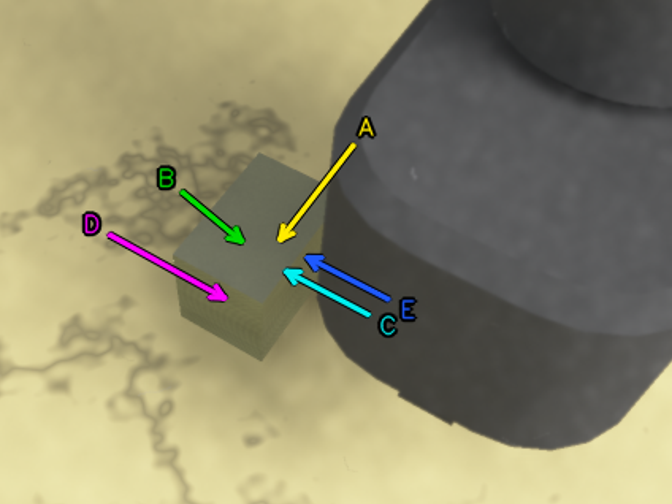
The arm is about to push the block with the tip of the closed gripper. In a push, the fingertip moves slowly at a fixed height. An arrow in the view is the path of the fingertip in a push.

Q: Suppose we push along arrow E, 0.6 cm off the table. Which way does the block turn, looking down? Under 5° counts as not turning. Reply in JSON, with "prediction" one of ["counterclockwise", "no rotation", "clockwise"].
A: {"prediction": "counterclockwise"}

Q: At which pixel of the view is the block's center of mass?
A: (260, 256)

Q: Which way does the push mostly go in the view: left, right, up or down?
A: left

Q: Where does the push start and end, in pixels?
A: From (388, 299) to (307, 257)
